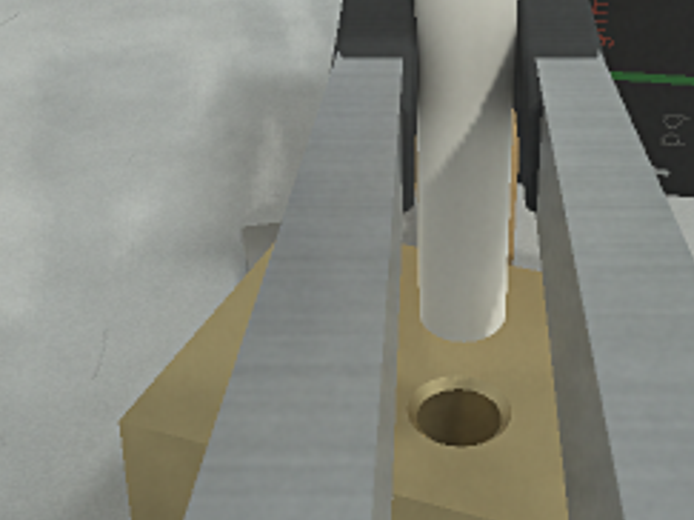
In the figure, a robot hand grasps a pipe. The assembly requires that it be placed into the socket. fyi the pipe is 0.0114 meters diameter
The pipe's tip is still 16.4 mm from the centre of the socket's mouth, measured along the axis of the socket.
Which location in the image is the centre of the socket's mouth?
x=459, y=409
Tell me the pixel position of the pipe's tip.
x=462, y=311
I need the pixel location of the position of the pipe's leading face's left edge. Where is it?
x=419, y=310
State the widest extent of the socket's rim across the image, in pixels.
85 px
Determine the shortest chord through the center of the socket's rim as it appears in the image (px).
57 px
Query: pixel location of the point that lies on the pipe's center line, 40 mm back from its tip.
x=466, y=45
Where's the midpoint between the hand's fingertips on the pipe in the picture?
x=464, y=28
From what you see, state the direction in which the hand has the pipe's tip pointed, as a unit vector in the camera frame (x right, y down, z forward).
[0.00, 0.87, 0.49]
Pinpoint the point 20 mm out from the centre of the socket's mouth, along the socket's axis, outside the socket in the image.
x=462, y=288
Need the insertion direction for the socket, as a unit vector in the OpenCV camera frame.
[-0.01, 0.92, 0.40]
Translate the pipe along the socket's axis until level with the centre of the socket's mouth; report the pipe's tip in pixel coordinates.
x=459, y=410
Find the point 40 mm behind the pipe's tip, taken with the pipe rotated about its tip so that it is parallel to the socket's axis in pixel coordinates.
x=470, y=30
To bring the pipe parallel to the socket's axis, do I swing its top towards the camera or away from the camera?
Away
